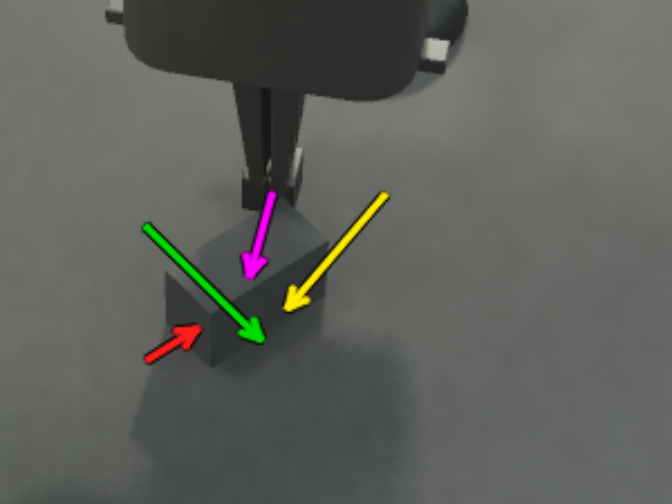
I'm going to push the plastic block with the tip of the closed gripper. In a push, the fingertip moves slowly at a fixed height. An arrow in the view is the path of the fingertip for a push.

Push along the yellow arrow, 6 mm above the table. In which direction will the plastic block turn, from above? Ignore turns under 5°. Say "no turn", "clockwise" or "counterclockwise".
clockwise
